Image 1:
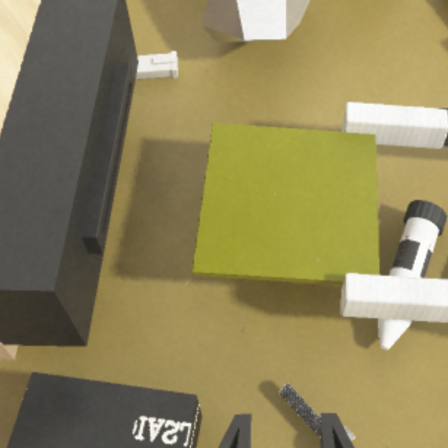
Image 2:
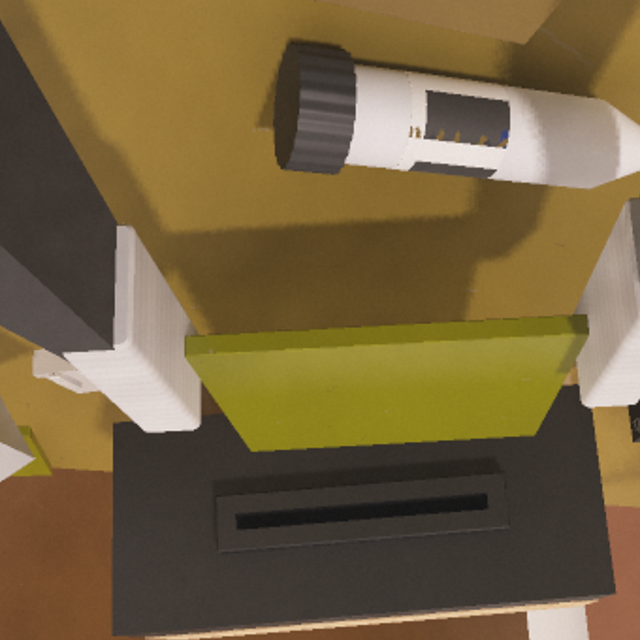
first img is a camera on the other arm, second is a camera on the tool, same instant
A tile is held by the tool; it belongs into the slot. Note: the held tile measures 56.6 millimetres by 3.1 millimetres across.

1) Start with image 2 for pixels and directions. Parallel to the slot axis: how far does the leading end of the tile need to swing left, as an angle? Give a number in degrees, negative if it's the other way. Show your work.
Leading end at x=393, y=436
50 mm back along its center line: x=388, y=357
If it were straight, that would be at x=379, y=364
The difference has a component of 9.7 px right
At about 6.68 px/mm, that's 9.7 / 6.68 = 1.5 mm
Its rear end leans asin(1.5 / 50) = 2° that way, so its leading end points left
Answer: -2
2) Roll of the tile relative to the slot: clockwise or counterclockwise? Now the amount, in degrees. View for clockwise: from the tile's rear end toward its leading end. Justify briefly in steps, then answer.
Across its leading end, its midline runs from x=251, y=444 to x=533, y=428
Matched to the slot, that would run from x=251, y=446 to x=533, y=425
So it's rolled about 1° clockwise
Answer: 1 degree clockwise
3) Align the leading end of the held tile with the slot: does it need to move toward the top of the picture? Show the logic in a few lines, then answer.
Leading end at x=393, y=436, slot at x=361, y=511
Gap along the axis ≈ 28.9 mm
Pushed straight in, it lands at x=398, y=463
Its miss has a component of 48.1 px toward the top of the picture
Scale that way ≈ 4.35 px/mm
Offset = 48.1 / 4.35 = 11.1 mm
Answer: No
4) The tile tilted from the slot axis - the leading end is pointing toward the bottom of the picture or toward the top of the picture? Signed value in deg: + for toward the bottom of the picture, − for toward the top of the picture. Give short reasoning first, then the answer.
Leading end at x=393, y=436
50 mm back along its center line: x=388, y=357
If it were straight, that would be at x=379, y=364
The difference has a component of 7.0 px toward the top of the picture
At about 6.4 px/mm, that's 7.0 / 6.4 = 1.1 mm
Its rear end leans asin(1.1 / 50) = 1° that way, so its leading end points toward the bottom of the picture
Answer: 1
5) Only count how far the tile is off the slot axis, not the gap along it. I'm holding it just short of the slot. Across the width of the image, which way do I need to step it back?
To the left.
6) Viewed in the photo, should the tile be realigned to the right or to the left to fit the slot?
Left
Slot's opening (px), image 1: x=118, y=152
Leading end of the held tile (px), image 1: x=203, y=194
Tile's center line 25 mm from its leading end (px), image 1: x=276, y=199
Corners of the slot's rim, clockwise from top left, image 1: x=130, y=80, x=131, y=86, x=104, y=234, x=102, y=229
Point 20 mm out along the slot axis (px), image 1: x=177, y=154
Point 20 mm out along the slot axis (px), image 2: x=354, y=497
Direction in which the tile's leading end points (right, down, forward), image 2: [-0.01, 0.28, 0.96]
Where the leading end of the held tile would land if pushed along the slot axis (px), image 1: x=118, y=191
